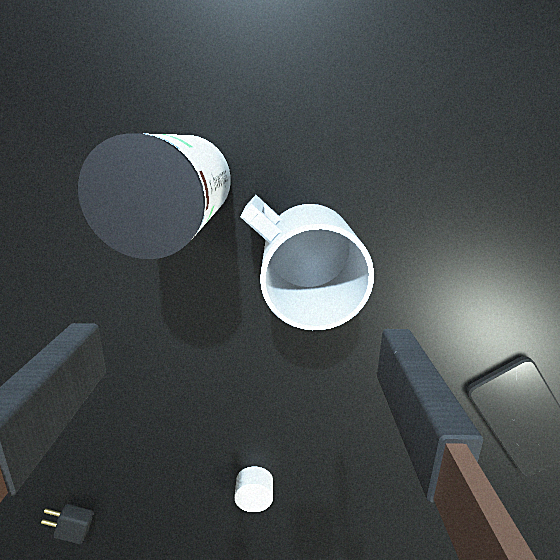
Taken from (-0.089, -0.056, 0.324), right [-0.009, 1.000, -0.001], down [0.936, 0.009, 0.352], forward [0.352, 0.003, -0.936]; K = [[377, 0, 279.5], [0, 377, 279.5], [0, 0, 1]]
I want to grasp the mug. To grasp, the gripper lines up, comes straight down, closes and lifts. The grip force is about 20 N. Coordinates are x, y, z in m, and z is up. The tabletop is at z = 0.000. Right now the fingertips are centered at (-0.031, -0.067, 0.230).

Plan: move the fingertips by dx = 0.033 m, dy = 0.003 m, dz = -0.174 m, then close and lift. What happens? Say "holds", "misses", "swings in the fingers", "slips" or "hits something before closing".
holds
